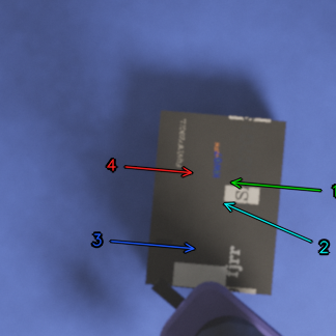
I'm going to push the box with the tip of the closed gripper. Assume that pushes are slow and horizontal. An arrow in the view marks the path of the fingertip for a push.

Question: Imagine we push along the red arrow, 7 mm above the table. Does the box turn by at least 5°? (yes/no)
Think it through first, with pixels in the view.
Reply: The push goes from (125, 166) to (191, 172).
In the view, it goes mostly right.
The center of mass is at (215, 203).
The push's line passes above the center of mass.
Pushing right, above the center of mass, turns it clockwise.
Answer: yes
